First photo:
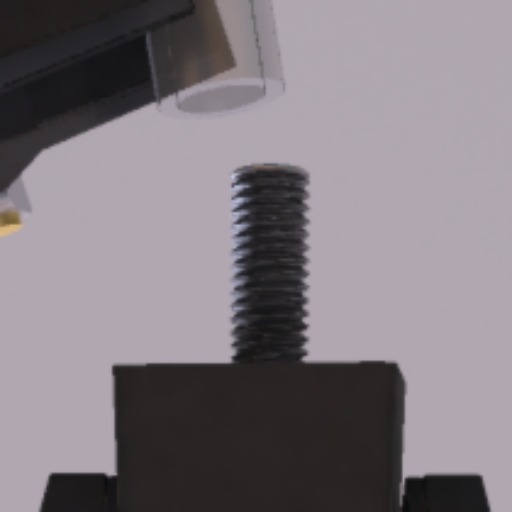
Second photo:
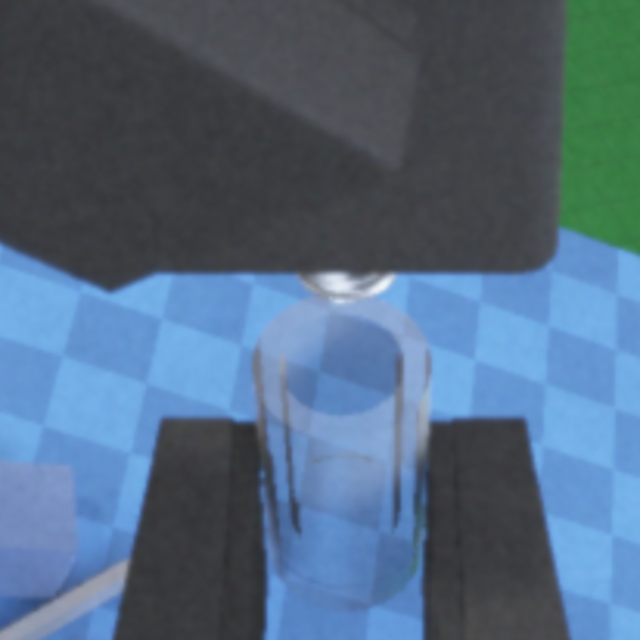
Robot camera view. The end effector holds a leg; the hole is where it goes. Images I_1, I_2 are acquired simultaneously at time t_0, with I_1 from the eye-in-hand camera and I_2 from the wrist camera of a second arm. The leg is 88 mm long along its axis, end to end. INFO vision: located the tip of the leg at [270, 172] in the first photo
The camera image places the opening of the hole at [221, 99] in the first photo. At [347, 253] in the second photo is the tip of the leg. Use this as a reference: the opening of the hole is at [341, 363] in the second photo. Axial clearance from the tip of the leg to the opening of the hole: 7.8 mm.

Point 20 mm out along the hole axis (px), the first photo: [254, 302]
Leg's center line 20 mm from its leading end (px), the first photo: [269, 377]
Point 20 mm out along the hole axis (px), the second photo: [337, 167]
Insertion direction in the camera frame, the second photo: [0.01, 0.54, 0.84]
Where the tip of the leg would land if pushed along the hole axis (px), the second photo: [348, 323]
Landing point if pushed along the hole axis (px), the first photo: [257, 93]
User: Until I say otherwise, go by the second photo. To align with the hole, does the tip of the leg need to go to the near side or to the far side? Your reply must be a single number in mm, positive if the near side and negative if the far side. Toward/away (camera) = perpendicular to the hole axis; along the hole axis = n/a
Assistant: 3
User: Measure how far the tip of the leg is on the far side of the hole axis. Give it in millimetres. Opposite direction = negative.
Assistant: 3
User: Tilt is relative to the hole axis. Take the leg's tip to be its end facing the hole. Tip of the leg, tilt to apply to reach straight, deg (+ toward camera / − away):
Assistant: 9°
